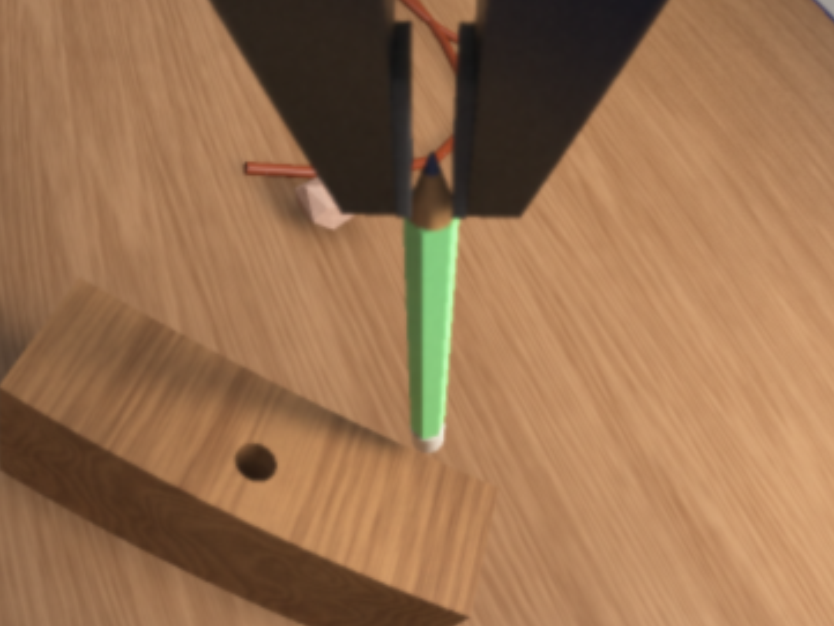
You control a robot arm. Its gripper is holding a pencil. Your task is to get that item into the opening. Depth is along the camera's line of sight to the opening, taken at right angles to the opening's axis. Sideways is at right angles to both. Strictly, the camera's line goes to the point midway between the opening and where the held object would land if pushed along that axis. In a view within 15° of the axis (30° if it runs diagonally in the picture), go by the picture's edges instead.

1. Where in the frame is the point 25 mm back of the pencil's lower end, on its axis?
(427, 404)
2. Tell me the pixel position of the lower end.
(427, 438)
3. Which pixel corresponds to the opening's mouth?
(255, 462)
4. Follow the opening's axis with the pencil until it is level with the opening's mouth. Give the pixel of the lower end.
(417, 449)
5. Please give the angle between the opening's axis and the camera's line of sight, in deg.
29.9
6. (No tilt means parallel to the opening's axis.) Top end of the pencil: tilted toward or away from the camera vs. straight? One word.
toward
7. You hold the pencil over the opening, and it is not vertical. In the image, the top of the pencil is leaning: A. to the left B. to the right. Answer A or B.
A
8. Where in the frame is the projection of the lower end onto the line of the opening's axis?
(262, 451)
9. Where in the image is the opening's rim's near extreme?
(243, 476)
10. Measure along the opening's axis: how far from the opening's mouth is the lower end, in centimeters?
0.58 cm
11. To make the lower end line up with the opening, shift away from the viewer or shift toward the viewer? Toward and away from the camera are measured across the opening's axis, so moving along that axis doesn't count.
Toward
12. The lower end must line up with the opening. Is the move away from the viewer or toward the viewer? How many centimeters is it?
3.05 cm toward
